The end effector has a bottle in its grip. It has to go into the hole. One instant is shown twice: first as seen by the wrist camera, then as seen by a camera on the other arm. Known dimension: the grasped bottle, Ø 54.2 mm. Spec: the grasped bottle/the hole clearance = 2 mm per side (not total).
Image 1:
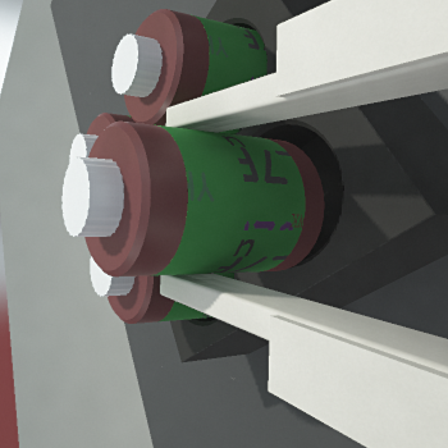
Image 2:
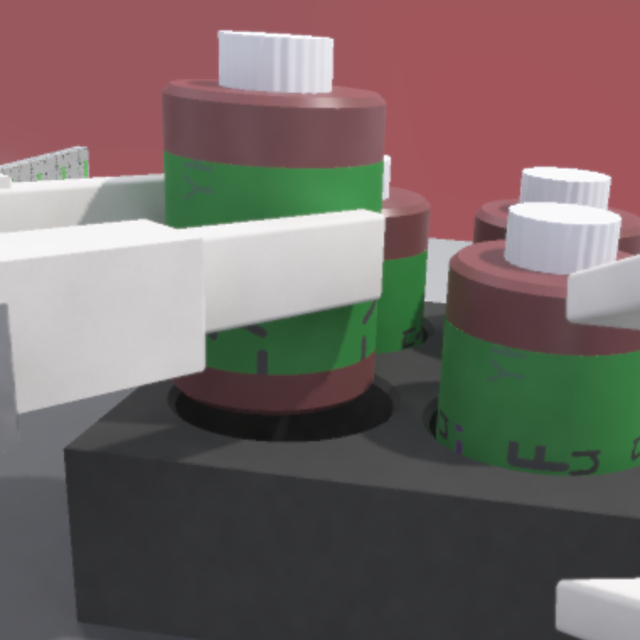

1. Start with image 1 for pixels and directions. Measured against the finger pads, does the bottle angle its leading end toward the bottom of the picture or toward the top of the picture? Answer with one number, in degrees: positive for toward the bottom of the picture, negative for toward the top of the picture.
0
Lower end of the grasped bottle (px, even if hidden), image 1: (272, 204)
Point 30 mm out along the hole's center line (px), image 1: (220, 189)
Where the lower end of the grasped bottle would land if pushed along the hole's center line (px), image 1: (277, 205)
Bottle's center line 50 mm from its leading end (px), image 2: (275, 194)
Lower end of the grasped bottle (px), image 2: (274, 379)
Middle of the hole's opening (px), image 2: (286, 395)
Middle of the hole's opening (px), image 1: (277, 193)
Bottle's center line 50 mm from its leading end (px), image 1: (170, 200)
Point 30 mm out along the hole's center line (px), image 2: (287, 287)
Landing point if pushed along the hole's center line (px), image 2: (273, 390)
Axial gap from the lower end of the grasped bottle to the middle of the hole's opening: 3.0 mm

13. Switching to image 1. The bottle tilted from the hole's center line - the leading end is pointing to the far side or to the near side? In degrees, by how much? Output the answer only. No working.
0°

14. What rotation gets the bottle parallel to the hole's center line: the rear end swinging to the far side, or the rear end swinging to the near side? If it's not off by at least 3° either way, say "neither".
neither

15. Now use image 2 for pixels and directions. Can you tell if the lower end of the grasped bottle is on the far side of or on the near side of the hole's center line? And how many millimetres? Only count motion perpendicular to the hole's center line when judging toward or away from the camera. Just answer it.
Far side, 3.9 mm

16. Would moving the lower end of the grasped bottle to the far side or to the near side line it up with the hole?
Near side
